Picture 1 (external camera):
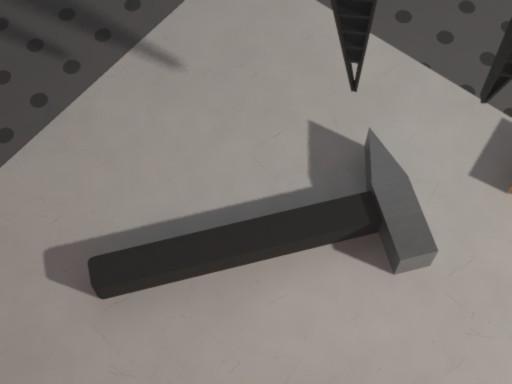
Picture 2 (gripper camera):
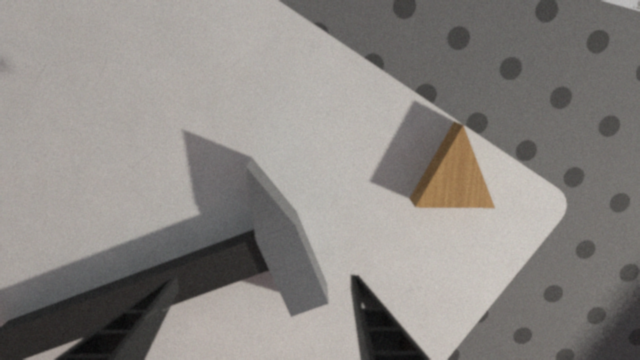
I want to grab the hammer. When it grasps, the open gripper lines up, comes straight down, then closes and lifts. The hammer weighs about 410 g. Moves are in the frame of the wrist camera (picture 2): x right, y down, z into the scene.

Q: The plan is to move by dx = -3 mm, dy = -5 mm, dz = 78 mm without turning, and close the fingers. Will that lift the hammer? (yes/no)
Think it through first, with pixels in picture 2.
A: Open fingertips: (216, 242) and (336, 241)
Their height above the table: 29 mm
Way in: clear.
Between the pads: nothing. They close 5 mm short of it.
Answer: no
